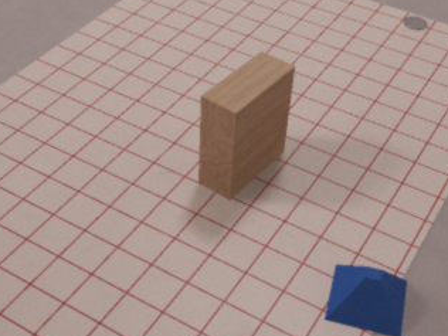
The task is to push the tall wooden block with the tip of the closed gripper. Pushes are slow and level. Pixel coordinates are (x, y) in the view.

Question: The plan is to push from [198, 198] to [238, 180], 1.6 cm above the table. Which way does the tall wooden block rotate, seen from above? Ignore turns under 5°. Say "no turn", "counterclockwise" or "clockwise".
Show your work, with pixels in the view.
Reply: In the view, it goes mostly right.
The center of mass is at [245, 125]. Projected to the push's height, it's at [243, 150].
The push's line passes below the center of mass.
Pushing right, below the center of mass, turns it counterclockwise.
Answer: counterclockwise
